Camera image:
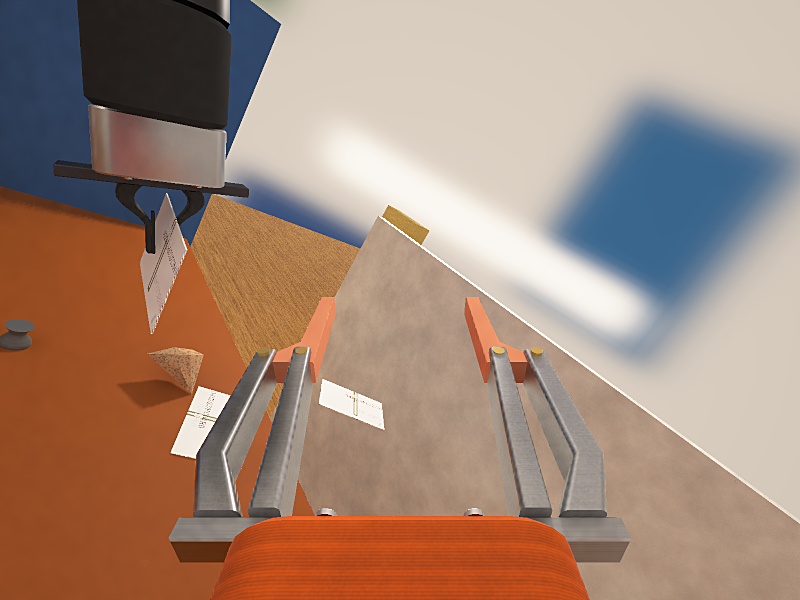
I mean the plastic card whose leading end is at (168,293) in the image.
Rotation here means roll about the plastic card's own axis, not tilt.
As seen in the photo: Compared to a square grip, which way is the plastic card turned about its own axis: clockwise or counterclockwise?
Clockwise
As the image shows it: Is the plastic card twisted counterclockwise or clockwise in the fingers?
Clockwise
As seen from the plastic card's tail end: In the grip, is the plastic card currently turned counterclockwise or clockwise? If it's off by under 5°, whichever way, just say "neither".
Counterclockwise
